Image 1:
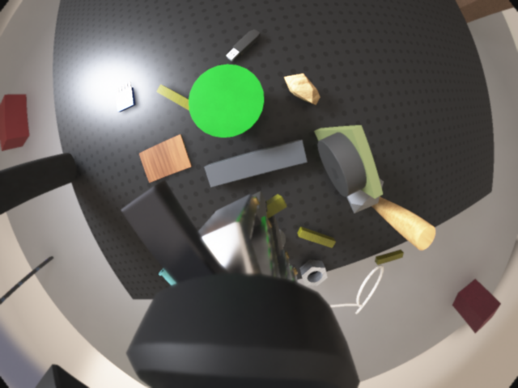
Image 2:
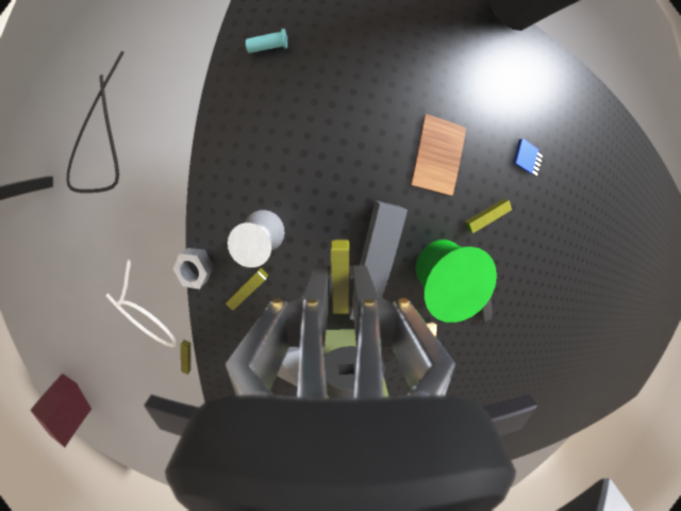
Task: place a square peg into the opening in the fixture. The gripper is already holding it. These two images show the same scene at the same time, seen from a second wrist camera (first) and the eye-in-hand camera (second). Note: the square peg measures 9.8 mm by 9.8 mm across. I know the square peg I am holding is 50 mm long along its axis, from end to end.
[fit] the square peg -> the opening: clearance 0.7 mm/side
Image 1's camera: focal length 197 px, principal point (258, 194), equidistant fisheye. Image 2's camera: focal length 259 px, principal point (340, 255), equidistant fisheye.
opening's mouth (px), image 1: (335, 174)
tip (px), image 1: (282, 199)
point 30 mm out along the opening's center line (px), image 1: (300, 191)
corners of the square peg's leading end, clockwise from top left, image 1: (278, 194), (282, 196), (287, 205), (283, 203)
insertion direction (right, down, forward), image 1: [0.89, -0.43, -0.15]
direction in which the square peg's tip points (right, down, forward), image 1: [0.85, -0.51, 0.10]
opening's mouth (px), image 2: (346, 369)
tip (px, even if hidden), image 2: (340, 308)
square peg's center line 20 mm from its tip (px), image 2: (340, 285)
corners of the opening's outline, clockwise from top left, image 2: (338, 364), (353, 363), (354, 374), (338, 374)
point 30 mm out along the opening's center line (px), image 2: (346, 336)
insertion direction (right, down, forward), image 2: [0.00, 0.95, 0.32]
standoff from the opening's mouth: 45 mm
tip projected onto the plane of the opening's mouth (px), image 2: (340, 359)
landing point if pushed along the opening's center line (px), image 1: (332, 175)
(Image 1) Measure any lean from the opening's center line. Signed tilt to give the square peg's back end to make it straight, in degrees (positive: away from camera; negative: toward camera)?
+13.9°
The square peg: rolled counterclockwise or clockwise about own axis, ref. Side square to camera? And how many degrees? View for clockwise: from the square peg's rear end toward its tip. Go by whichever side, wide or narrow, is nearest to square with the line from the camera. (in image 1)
Hard to tell from this view: probably between 40.0° clockwise and 1.0° clockwise. A closer look or another angle would help.
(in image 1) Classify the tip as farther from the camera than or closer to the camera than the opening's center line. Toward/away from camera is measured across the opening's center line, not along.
farther
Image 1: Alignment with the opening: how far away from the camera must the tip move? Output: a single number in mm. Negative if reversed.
-11
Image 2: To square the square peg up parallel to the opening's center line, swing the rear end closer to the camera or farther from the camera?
farther
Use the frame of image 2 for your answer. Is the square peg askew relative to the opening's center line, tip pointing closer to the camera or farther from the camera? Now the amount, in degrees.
15.1° farther
